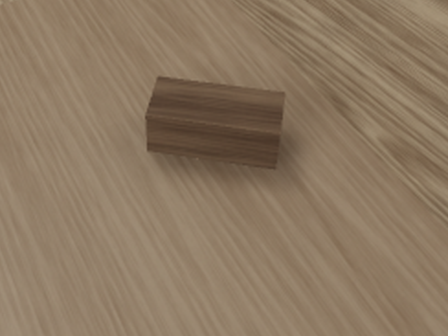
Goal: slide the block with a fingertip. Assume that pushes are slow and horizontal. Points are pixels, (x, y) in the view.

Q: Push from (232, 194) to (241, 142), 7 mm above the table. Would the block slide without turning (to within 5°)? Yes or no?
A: No
